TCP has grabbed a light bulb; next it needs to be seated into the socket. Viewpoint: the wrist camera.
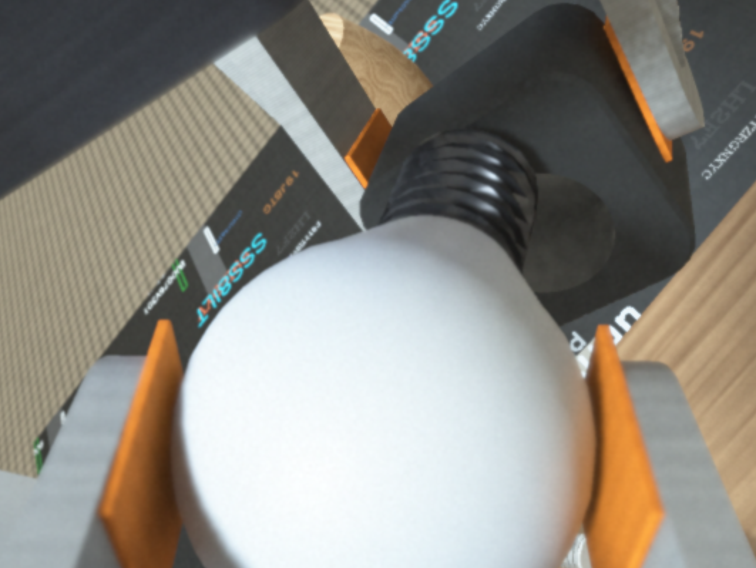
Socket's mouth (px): (540, 236)
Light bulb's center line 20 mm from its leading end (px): (432, 300)
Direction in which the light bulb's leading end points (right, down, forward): [0.25, -0.70, 0.67]
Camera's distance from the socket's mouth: 10.1 cm
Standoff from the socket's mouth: 2.1 mm
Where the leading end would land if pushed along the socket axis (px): (473, 177)
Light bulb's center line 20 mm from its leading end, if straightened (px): (443, 292)
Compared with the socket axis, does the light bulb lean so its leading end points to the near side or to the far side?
Near side
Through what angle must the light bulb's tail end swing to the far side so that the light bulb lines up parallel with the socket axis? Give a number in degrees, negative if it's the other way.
-4
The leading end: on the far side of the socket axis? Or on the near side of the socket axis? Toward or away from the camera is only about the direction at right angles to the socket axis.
Near side
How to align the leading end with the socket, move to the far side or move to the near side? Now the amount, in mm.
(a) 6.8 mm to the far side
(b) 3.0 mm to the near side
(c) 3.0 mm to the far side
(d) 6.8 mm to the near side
a
